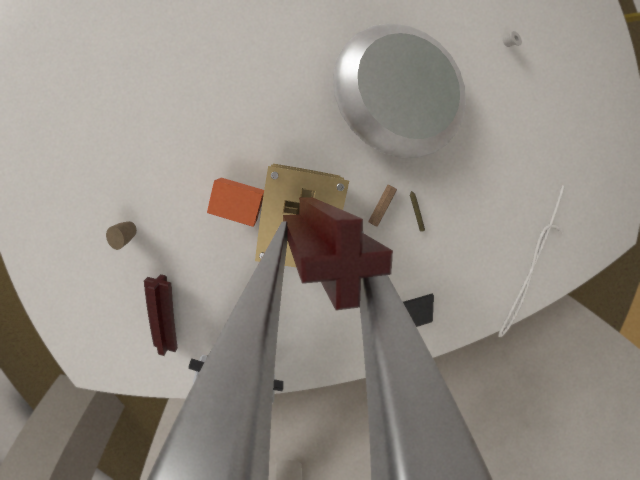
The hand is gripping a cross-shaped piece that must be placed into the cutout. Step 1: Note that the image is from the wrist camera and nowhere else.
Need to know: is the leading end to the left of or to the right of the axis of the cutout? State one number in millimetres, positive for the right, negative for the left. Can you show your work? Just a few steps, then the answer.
Leading end at x=305, y=220, cutout at x=305, y=210
Gap along the axis ≈ 22.1 mm
Pushed straight in, it lands at x=304, y=211
Its miss has a component of 0.3 px to the left
Scale that way ≈ 1.44 px/mm
Offset = 0.3 / 1.44 = 0.2 mm
Answer: -0.2
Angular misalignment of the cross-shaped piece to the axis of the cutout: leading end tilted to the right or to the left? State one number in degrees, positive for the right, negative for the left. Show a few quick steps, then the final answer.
Leading end at x=305, y=220
50 mm back along its center line: x=322, y=238
If it were straight, that would be at x=310, y=250
The difference has a component of 12.4 px to the right
At about 2.32 px/mm, that's 12.4 / 2.32 = 5.3 mm
Its tail end leans asin(5.3 / 50) = 6° that way, so its leading end points to the left
Answer: -6
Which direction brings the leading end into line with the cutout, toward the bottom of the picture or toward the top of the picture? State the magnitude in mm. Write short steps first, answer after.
Leading end at x=305, y=220, cutout at x=305, y=210
Gap along the axis ≈ 22.1 mm
Pushed straight in, it lands at x=304, y=211
Its miss has a component of 1.5 px toward the bottom of the picture
Scale that way ≈ 1.4 px/mm
Offset = 1.5 / 1.4 = 1.1 mm
Answer: up, 1.1 mm
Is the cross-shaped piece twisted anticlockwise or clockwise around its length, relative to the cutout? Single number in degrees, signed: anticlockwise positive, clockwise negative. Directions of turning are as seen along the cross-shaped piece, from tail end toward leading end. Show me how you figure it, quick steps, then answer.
Across its leading end, its midline runs from x=285, y=221 to x=326, y=219
Matched to the cutout, that would run from x=285, y=217 to x=325, y=223
So it's rolled about 11° anticlockwise
Answer: 11
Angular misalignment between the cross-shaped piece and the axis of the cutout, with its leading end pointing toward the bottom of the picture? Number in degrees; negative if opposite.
6
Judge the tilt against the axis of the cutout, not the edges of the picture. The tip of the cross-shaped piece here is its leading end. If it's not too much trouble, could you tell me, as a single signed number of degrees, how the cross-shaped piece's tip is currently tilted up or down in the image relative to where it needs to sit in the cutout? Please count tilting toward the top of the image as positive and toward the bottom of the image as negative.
-6°
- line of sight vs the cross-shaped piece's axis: 12°
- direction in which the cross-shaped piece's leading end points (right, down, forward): [-0.19, -0.21, 0.96]
